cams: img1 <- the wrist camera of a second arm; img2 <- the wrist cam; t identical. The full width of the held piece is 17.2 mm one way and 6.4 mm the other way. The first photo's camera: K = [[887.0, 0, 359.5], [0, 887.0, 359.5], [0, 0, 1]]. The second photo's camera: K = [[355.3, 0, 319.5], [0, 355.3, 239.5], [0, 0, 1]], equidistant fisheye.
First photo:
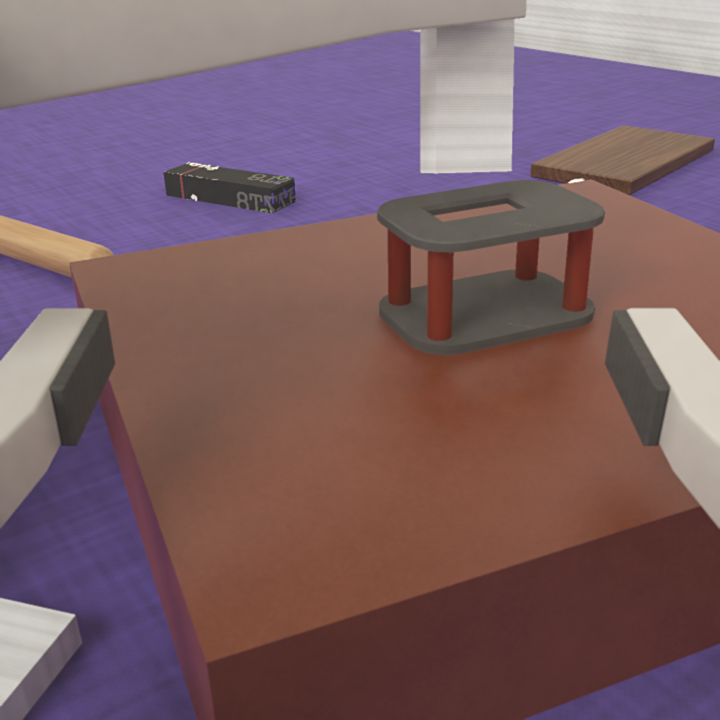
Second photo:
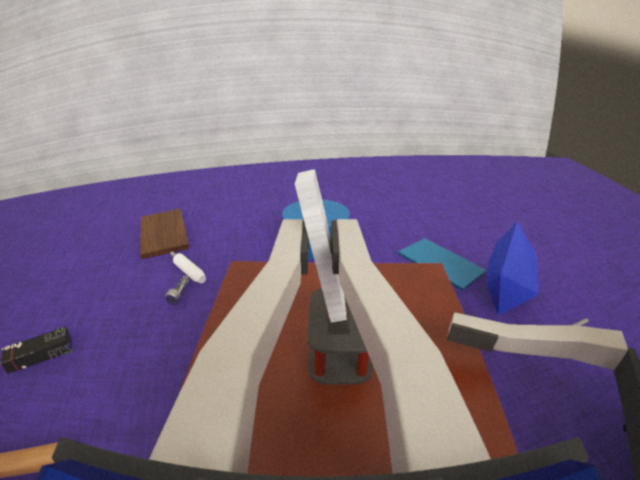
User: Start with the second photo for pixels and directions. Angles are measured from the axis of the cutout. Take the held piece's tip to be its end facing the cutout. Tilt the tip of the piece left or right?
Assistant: Left

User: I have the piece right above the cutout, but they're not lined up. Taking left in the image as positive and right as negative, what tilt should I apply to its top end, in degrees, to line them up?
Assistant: -13°

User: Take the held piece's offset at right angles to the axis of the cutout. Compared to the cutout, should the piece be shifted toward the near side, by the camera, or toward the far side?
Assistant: Toward the far side, 2.7 mm.

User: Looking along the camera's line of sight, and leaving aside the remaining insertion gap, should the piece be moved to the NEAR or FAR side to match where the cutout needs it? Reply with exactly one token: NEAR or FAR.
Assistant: FAR

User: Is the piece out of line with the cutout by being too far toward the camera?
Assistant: Yes

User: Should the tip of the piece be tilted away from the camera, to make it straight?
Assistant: Yes

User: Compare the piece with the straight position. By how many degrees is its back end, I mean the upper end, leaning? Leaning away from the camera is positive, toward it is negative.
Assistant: +6°

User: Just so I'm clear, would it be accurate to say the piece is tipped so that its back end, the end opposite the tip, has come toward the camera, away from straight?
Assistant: No
